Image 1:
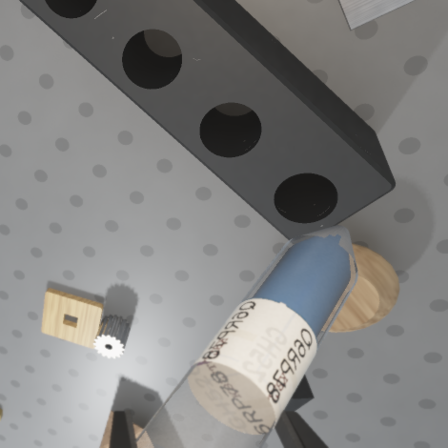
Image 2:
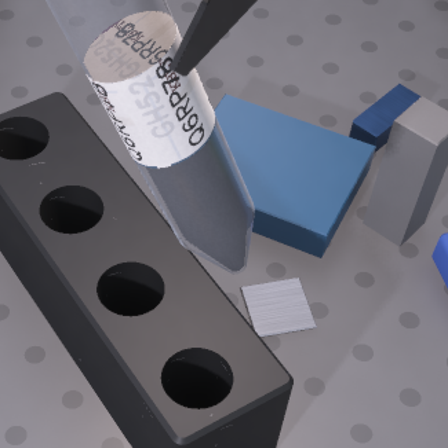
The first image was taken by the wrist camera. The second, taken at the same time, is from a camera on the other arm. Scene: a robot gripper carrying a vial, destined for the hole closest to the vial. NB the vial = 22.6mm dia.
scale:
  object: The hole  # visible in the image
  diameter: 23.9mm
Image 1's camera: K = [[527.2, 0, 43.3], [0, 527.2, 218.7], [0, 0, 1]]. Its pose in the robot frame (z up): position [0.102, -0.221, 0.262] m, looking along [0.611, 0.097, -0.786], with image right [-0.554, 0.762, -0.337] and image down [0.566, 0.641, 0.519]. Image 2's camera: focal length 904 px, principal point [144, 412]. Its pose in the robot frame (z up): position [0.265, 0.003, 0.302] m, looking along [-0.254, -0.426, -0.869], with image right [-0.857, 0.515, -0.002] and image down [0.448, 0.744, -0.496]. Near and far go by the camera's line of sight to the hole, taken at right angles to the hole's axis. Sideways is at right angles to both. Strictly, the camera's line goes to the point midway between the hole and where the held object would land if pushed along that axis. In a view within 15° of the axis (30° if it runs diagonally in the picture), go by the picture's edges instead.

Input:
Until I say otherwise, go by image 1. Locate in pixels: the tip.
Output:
[339, 232]
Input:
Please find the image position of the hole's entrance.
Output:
[305, 198]
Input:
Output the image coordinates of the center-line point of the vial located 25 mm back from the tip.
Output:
[311, 274]
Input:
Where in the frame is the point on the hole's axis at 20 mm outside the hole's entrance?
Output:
[307, 224]
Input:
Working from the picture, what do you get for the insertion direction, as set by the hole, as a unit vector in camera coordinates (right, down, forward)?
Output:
[0.34, -0.52, 0.79]
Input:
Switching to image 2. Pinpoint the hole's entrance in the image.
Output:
[197, 377]
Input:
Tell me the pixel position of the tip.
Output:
[237, 266]
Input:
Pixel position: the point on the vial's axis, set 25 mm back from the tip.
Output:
[209, 208]
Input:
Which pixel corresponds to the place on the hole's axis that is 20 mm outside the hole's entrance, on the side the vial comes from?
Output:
[200, 343]
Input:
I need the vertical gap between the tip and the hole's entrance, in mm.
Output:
45
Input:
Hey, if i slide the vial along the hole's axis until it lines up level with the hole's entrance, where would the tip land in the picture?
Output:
[225, 351]
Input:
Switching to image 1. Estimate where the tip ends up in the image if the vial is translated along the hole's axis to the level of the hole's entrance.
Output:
[328, 171]
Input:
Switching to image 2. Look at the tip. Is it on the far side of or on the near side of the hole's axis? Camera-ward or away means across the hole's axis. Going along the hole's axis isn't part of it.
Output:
far side
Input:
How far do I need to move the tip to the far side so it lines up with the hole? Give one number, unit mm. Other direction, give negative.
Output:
-12
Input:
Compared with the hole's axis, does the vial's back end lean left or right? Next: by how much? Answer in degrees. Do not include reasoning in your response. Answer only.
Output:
23° left
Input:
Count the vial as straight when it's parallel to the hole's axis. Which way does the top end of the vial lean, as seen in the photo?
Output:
Left
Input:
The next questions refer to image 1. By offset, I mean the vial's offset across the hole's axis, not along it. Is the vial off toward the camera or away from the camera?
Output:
toward the camera
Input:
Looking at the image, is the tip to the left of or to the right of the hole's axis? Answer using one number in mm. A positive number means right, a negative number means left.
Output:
10
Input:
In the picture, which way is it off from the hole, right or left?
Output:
right
